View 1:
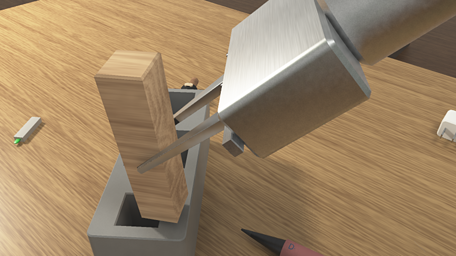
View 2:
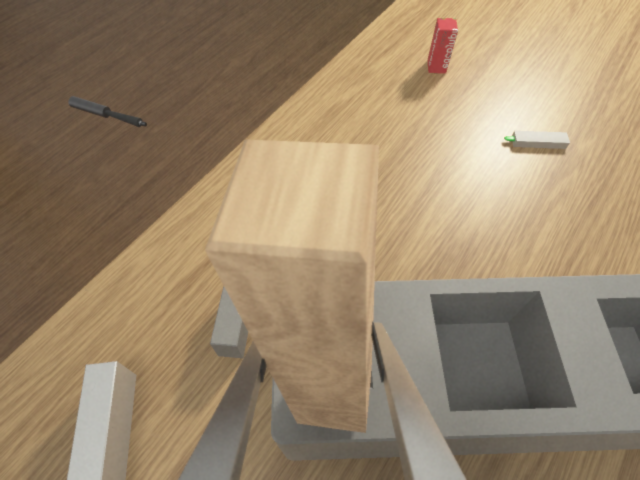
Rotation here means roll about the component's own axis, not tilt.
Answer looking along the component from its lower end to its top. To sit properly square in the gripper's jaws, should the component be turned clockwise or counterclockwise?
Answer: Clockwise
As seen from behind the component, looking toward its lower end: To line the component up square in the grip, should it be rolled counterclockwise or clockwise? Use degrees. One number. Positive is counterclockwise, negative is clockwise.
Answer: 8
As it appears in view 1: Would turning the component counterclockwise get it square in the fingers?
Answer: Yes
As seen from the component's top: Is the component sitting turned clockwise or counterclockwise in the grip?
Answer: Clockwise
